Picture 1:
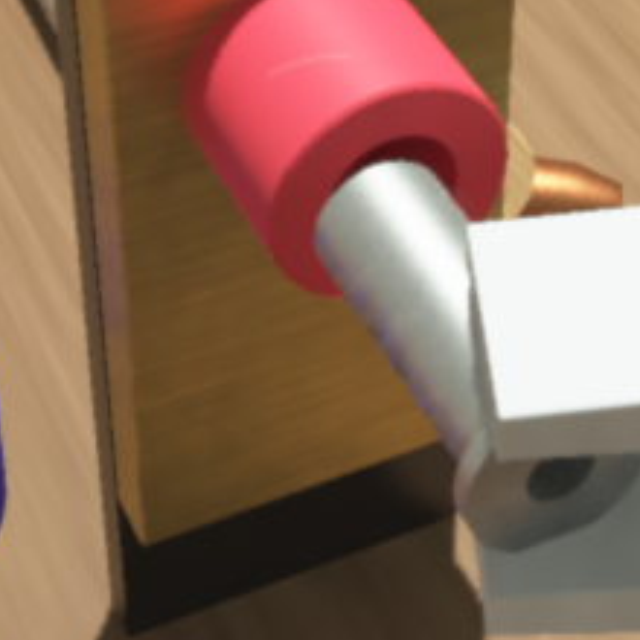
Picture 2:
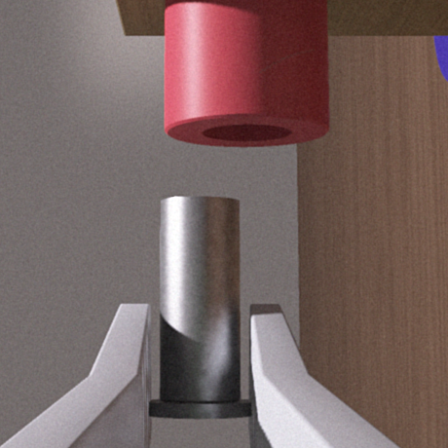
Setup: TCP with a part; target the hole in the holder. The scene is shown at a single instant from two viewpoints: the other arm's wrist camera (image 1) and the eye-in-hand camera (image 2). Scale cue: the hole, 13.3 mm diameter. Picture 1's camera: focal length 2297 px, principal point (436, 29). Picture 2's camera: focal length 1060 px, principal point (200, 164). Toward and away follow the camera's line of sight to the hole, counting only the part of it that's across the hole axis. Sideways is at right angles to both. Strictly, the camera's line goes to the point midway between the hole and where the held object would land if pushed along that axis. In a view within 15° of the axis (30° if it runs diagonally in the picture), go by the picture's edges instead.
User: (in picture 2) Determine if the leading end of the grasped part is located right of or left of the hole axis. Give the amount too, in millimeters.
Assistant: left, 7 mm

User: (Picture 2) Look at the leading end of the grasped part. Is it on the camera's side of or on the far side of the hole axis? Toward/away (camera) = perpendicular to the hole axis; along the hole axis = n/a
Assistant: far side

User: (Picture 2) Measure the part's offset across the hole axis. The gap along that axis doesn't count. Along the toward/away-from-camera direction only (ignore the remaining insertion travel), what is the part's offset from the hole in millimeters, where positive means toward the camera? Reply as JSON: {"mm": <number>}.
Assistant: {"mm": -6}
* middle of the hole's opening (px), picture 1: (392, 195)
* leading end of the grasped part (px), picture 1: (378, 219)
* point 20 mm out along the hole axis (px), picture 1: (496, 336)
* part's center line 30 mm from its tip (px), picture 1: (550, 458)
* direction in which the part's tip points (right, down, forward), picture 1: [-0.45, -0.54, 0.71]
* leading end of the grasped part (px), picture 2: (200, 201)
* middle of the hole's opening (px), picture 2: (246, 133)
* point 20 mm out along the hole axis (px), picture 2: (247, 269)
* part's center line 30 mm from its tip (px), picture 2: (200, 403)
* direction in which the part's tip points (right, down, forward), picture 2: [0.00, -0.99, 0.16]
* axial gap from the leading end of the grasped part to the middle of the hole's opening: 9 mm
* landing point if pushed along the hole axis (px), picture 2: (200, 140)
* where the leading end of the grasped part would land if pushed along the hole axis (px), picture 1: (332, 155)
